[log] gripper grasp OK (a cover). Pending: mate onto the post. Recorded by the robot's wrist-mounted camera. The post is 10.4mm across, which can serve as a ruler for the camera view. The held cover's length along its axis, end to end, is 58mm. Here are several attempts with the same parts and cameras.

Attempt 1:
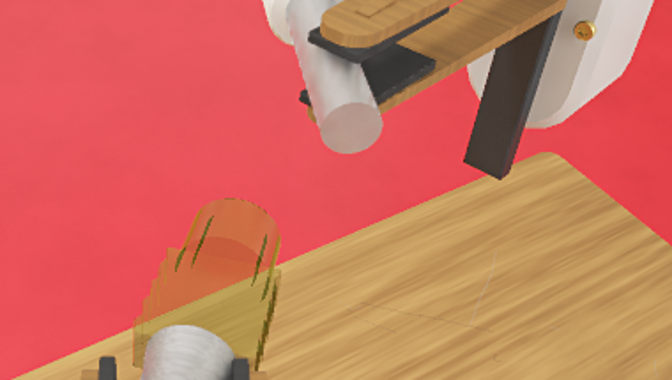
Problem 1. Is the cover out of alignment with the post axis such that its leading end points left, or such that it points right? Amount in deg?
right, 15.1°
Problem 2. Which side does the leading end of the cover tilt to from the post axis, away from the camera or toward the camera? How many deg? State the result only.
away, 9.7°

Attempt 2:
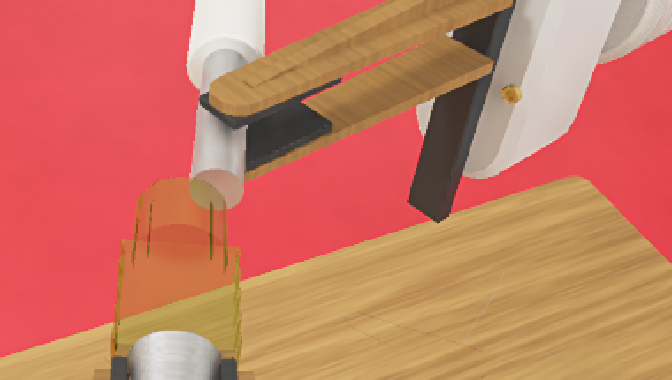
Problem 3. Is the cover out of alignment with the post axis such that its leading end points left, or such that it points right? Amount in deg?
left, 2.7°
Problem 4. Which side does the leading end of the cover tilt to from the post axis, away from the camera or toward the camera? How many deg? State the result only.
toward, 0.5°
